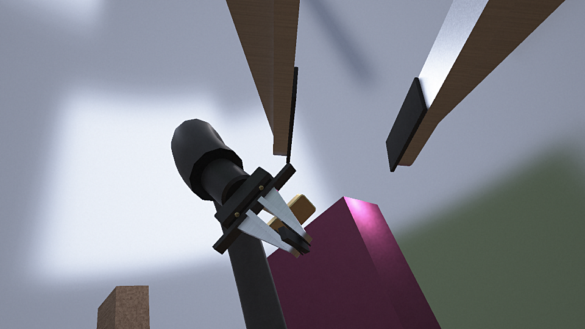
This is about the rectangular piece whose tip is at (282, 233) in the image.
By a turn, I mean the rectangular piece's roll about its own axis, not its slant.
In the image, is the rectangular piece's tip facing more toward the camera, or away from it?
toward

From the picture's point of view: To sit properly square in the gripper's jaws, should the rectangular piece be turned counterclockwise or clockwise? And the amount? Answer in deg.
counterclockwise, 29°

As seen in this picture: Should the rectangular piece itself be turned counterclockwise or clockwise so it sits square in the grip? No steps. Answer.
counterclockwise
